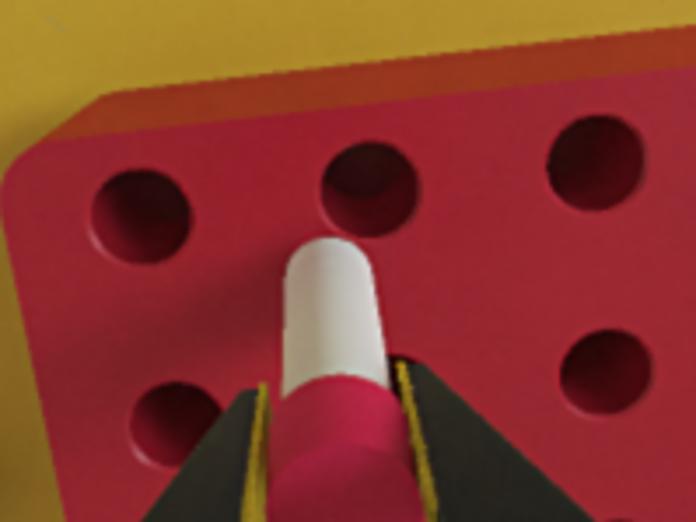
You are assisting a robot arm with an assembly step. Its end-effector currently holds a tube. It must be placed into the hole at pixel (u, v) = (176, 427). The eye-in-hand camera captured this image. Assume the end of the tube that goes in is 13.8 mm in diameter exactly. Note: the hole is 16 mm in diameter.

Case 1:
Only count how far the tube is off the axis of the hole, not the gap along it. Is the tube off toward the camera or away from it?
toward

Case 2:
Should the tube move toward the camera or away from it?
away

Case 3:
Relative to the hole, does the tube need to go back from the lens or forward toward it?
Back from the lens, 31.1 mm.

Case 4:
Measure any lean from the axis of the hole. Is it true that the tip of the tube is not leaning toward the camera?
No

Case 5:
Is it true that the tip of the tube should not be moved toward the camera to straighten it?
Yes

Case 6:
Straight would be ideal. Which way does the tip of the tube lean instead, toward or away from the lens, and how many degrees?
Toward the lens, 4°

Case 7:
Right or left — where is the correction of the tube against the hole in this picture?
Left

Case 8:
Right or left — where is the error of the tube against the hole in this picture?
Right
